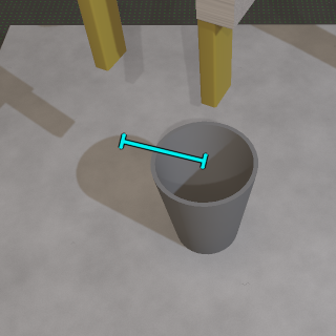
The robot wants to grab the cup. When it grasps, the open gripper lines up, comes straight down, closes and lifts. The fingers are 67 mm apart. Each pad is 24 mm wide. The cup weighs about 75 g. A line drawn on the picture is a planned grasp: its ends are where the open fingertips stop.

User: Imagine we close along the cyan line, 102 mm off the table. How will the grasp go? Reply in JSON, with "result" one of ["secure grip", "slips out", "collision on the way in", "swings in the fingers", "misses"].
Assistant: {"result": "misses"}
